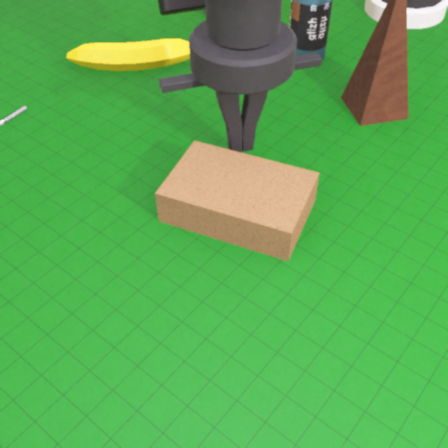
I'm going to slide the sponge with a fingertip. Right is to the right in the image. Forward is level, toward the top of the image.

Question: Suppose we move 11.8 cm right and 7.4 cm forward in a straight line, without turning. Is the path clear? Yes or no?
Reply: No
